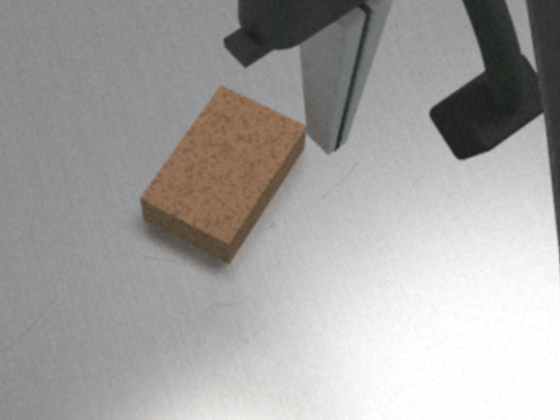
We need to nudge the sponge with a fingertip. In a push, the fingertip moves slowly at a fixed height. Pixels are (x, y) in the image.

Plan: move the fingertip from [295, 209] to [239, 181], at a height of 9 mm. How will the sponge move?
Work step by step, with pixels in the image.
In the image, it goes mostly left.
The center of mass is at [224, 172].
The push's line passes through the center of mass.
Pushing left, through the center of mass, slides it with almost no turn.
Answer: It slides along with almost no turn.
